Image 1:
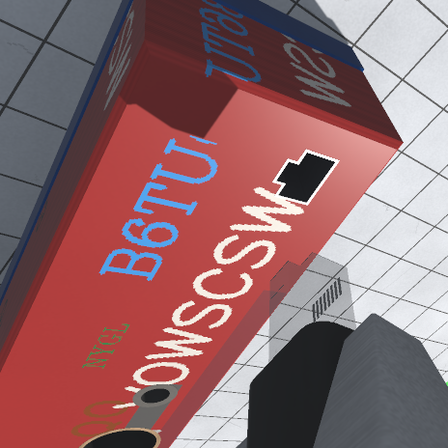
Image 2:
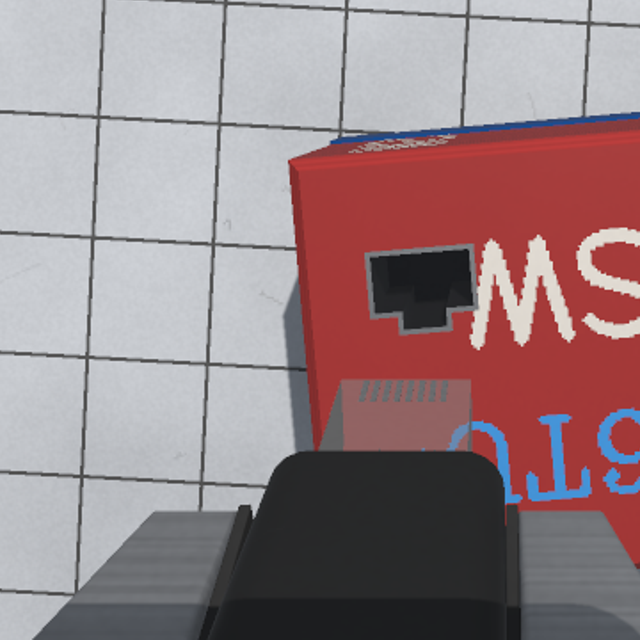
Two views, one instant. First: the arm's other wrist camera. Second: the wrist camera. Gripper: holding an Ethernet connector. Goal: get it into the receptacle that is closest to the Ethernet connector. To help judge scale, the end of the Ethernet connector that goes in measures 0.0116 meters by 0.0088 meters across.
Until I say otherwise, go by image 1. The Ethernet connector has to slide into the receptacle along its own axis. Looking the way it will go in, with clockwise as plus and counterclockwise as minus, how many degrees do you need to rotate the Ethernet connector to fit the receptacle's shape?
-5°
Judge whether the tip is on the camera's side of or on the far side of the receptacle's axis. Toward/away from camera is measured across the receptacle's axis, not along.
camera's side
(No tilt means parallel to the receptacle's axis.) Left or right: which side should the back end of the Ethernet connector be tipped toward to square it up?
Right
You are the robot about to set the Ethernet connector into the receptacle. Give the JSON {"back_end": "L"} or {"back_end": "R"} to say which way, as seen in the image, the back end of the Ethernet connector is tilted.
{"back_end": "L"}
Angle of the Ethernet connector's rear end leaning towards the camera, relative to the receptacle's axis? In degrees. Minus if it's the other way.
8
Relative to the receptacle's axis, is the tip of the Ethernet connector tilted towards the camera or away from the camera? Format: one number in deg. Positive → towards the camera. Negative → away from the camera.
-8
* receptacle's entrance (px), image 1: [306, 178]
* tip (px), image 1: [308, 282]
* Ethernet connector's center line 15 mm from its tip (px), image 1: [314, 364]
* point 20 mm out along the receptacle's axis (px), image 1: [330, 252]
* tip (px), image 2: [407, 411]
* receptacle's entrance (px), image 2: [421, 281]
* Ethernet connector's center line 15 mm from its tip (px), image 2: [388, 517]
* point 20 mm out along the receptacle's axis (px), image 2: [405, 323]
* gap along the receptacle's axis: 27.4 mm
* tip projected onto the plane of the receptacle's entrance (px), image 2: [429, 332]
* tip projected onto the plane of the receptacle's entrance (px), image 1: [278, 171]
